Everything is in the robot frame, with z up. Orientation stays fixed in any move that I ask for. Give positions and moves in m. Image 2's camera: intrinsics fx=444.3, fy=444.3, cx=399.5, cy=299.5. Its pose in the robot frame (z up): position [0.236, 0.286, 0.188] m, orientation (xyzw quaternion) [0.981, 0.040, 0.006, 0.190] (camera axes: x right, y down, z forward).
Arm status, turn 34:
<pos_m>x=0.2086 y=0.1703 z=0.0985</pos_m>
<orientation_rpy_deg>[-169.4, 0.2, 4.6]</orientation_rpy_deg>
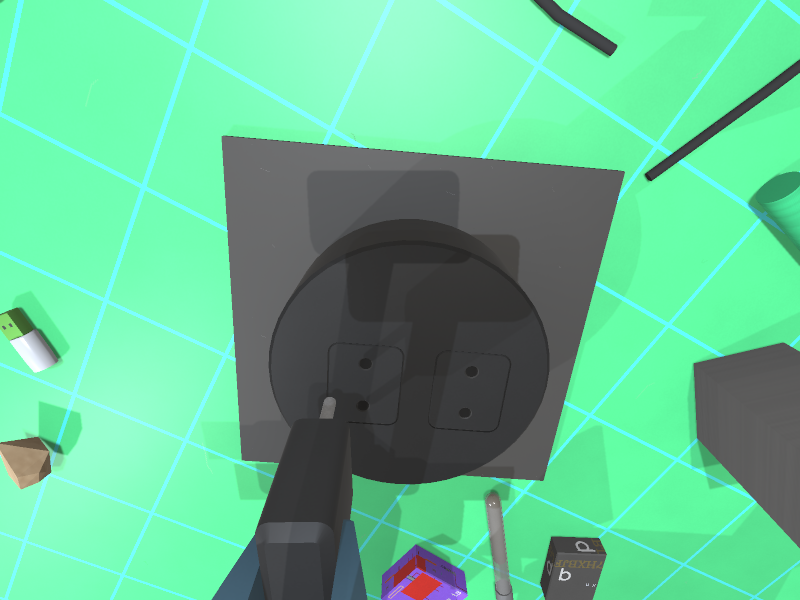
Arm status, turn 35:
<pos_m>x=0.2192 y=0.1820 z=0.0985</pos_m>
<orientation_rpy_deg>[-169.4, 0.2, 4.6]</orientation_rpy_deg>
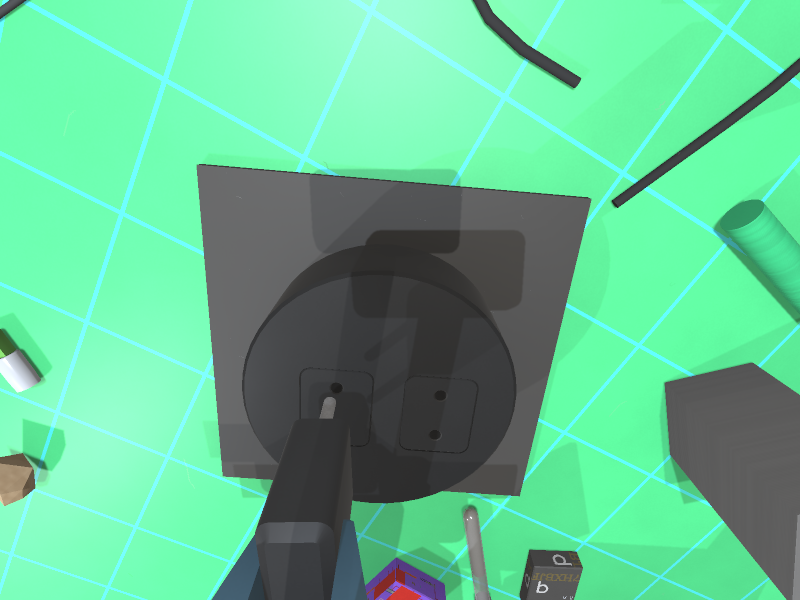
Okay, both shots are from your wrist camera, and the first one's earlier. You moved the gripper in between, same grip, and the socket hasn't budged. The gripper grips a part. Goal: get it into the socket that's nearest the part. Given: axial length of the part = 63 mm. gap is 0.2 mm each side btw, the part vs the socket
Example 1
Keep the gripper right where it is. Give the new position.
x=0.2192 y=0.1820 z=0.0985
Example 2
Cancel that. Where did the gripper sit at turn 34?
x=0.2086 y=0.1703 z=0.0985
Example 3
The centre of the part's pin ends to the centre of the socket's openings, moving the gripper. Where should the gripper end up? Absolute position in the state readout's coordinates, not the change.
x=0.2191 y=0.1794 z=0.0861
